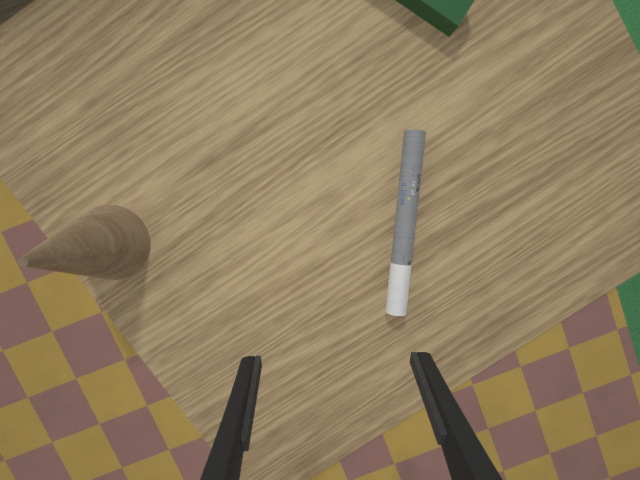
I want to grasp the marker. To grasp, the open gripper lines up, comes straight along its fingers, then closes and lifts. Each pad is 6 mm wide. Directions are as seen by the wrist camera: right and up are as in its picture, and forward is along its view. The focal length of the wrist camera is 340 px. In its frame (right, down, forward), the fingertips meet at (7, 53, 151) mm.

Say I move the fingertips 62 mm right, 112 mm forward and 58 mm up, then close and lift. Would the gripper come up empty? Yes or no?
No
